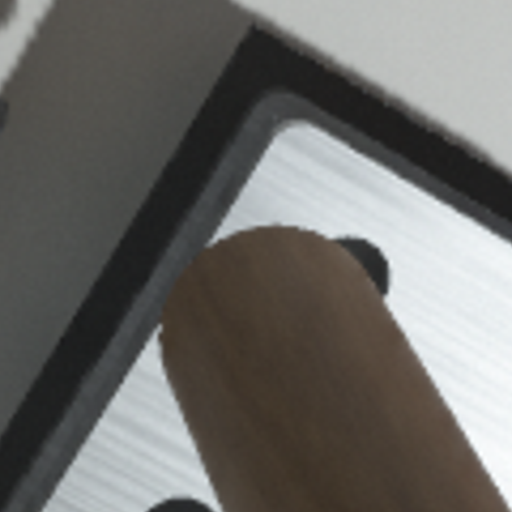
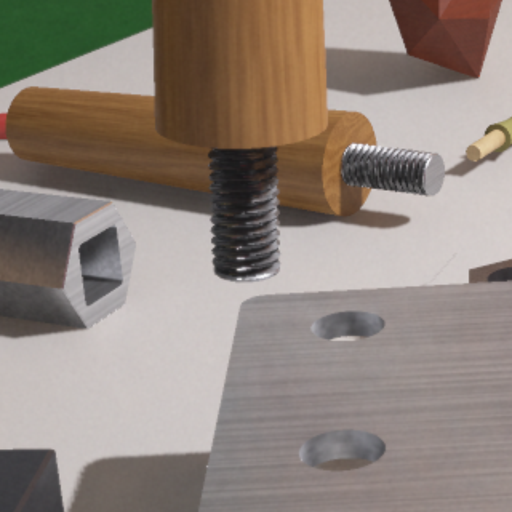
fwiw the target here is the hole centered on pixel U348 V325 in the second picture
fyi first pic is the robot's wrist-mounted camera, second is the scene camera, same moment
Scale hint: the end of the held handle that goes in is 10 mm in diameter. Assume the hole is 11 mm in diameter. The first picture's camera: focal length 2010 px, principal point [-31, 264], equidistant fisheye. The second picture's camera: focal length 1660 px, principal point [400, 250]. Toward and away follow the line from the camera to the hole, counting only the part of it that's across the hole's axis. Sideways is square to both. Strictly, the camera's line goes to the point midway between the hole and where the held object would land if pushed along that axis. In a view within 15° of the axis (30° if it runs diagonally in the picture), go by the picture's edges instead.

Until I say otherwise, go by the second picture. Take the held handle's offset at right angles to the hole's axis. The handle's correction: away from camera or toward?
Away from the camera.
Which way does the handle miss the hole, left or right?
left
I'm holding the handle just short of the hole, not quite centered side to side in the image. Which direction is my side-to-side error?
Leftward.
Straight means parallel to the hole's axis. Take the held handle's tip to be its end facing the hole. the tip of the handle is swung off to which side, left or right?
left
